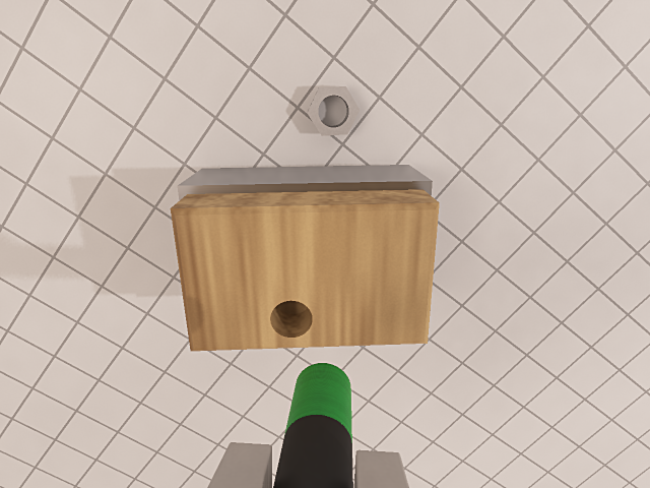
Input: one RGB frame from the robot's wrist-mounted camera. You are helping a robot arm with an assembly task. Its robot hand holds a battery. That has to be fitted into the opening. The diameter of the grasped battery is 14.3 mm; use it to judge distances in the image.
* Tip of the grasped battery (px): (323, 387)
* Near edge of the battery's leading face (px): (324, 362)
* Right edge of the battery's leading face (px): (351, 388)
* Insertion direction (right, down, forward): [-0.04, -0.34, 0.94]
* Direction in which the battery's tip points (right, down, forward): [0.05, -0.22, 0.97]
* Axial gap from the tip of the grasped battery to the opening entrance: 0.043 m
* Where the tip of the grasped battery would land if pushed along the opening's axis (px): (318, 306)
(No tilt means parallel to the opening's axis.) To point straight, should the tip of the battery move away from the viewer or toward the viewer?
toward
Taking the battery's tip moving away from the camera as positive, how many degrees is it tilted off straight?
7°
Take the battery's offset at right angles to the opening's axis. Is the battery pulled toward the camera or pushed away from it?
pulled
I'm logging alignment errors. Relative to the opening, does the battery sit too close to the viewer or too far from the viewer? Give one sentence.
It sits too close to the viewer.
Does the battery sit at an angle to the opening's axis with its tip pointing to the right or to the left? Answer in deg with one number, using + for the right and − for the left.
5
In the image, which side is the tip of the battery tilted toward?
Right
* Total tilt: 9°
